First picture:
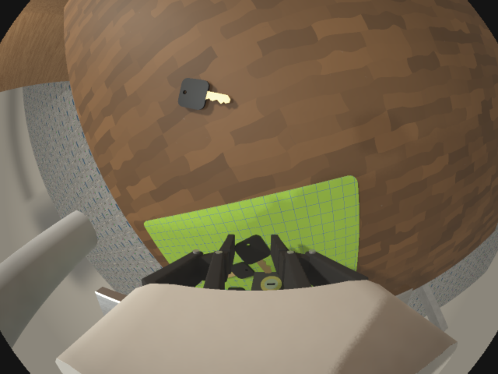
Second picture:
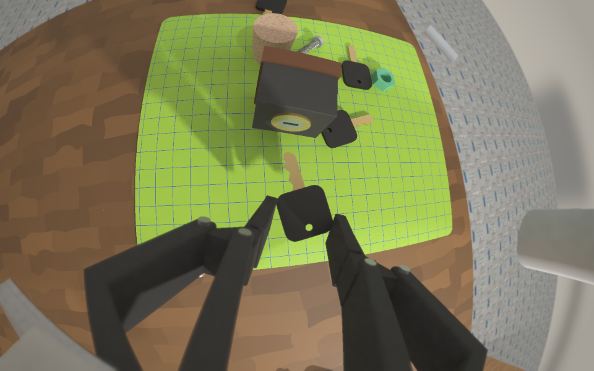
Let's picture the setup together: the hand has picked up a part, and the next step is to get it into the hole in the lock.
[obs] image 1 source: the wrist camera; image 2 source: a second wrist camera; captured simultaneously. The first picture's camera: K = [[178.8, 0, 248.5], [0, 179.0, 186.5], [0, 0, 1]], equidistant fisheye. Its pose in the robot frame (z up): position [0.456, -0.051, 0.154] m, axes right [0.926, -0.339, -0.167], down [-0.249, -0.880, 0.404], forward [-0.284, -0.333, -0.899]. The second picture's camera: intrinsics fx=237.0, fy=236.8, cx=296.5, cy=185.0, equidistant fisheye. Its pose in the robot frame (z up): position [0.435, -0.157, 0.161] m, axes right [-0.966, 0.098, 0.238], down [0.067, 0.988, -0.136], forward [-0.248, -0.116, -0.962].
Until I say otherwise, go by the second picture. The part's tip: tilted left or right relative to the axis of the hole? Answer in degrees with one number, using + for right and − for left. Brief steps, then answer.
Tip at (286, 152)
30 mm back along its center line: (301, 203)
If it were straight, that would be at (281, 205)
The difference has a component of 20.0 px right
At about 1.81 px/mm, that's 20.0 / 1.81 = 11.0 mm
Its back end leans asin(11.0 / 30) = 22° that way, so its tip points left
Answer: -22
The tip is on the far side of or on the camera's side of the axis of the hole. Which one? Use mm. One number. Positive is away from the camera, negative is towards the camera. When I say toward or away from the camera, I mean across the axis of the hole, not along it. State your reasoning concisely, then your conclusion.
The second picture: tip at (286, 152), hole at (290, 123)
The first picture: tip at (270, 271), hole at (271, 284)
Let g be the gap along the axis, d the offset away from the second picture's camera, and s the offset to the right in the second picture
s ≈ -0.7 mm
In the second picture it looks 16.7 mm out along the axis: 0.91 g + 0.41 d = 16.7
In the first picture it looks 13.0 mm out along the axis: 0.59 g + 0.81 d + 0.02 s = 13.0
Solving: g = 16.5 mm, d = 4.0 mm
Answer: 4.0
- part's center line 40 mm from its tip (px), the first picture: (250, 247)
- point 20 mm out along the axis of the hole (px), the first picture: (269, 272)
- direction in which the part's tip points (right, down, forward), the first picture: [0.51, 0.81, 0.30]
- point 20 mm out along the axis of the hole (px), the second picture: (287, 156)
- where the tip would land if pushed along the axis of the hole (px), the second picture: (289, 126)
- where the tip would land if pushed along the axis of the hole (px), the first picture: (271, 281)
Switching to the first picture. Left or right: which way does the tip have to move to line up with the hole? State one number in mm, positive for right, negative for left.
-0.8
